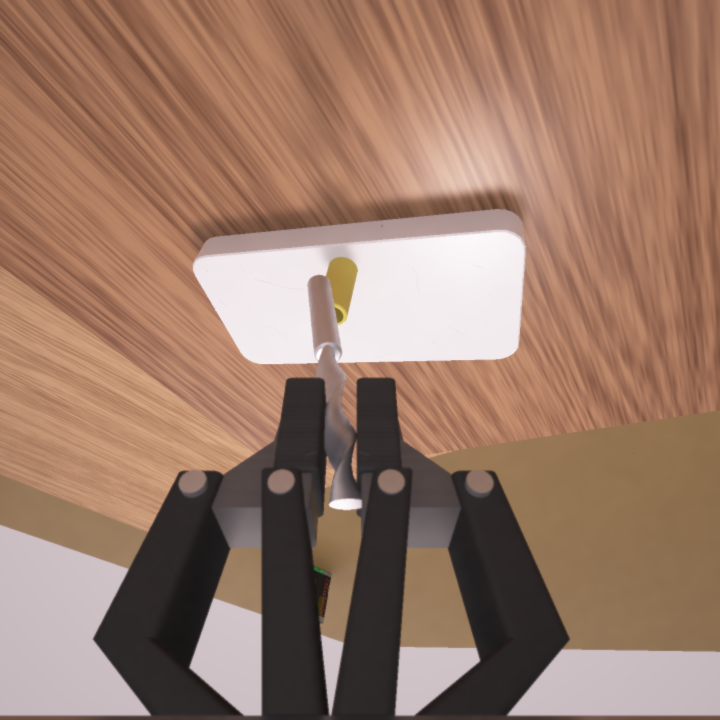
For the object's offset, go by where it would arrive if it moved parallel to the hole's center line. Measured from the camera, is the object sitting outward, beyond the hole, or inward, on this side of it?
Inward

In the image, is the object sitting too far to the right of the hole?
No

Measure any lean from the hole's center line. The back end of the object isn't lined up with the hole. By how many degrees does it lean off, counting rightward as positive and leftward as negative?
+13°

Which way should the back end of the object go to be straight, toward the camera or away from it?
Away from the camera, by 15°.

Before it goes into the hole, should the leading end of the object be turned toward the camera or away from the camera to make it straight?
toward
